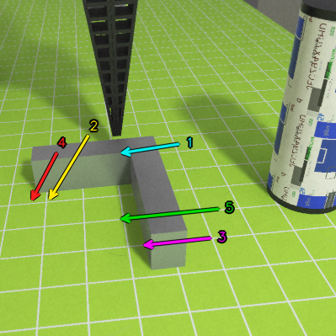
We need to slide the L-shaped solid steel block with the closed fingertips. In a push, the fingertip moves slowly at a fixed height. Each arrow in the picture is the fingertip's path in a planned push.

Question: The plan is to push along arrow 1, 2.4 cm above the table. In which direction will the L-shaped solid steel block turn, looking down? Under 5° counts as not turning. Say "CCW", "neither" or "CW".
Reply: CCW
